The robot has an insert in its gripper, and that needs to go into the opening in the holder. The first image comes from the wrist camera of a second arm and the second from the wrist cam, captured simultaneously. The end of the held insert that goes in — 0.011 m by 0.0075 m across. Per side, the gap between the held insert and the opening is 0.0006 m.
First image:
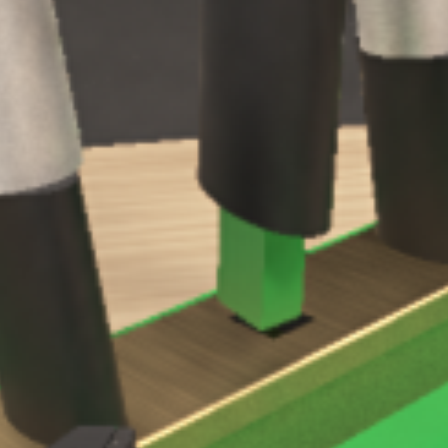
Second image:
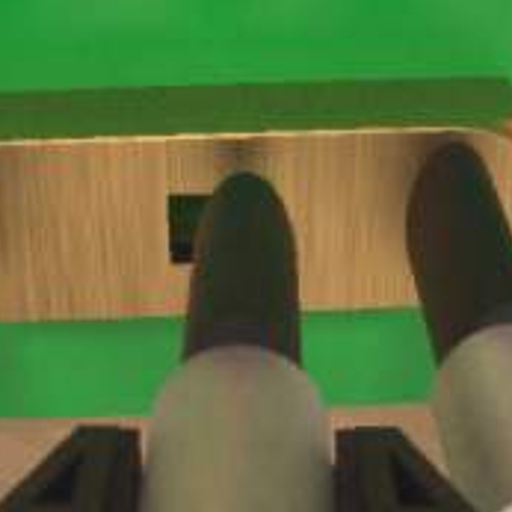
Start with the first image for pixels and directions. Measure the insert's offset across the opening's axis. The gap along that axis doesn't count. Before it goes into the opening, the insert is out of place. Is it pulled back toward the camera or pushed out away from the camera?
Pulled back
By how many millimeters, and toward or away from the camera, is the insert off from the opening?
9.5 mm toward the camera.
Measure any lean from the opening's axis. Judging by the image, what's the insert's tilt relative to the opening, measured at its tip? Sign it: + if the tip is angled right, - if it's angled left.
-9°
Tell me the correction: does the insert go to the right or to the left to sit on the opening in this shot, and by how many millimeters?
To the right, 1.8 millimeters
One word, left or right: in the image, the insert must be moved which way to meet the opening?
right
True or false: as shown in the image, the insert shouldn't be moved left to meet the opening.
True
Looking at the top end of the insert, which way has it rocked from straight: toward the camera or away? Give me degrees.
Toward the camera, 7°
